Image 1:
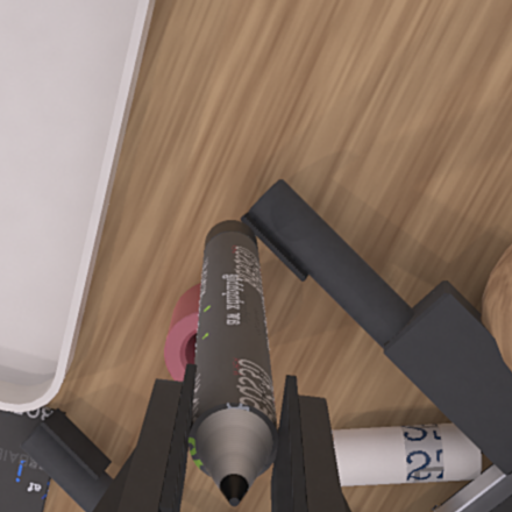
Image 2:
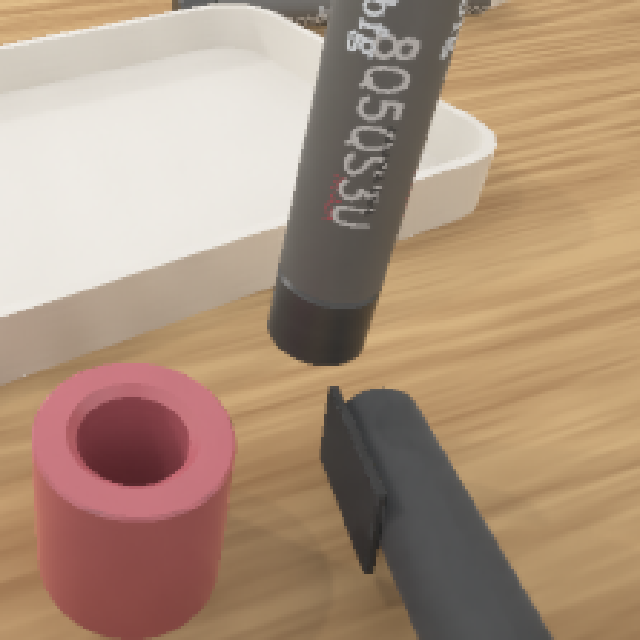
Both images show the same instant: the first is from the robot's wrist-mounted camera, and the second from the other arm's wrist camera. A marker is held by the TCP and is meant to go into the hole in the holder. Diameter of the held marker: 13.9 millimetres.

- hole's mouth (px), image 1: (210, 355)
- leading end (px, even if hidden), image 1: (230, 244)
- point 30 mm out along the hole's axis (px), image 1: (204, 402)
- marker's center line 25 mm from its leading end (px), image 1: (231, 273)
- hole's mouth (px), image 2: (133, 432)
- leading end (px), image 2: (314, 336)
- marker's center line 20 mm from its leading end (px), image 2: (341, 226)
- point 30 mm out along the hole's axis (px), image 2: (141, 243)
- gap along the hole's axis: 0.4 mm
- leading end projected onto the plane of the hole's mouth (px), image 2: (313, 338)
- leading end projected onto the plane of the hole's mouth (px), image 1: (231, 244)

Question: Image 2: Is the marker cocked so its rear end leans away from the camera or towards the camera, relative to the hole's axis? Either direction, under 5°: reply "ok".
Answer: ok

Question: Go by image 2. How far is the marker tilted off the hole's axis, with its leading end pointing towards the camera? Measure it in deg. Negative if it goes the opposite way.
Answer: -1

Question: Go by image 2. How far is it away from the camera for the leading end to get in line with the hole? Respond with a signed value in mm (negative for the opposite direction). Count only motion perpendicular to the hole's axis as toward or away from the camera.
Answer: -23.2

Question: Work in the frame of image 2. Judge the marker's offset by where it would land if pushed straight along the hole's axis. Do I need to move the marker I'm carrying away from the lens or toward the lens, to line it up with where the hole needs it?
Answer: I need to move it toward the lens.

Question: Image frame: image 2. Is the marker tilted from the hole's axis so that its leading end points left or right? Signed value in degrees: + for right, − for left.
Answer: -2

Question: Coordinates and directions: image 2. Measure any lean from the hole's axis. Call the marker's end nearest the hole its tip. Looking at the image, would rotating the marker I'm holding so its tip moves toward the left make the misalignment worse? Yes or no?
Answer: Yes

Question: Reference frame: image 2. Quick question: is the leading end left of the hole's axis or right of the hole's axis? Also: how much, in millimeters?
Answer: 22.3 mm right

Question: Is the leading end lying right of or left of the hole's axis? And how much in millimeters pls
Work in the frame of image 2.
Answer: 22.3 mm right
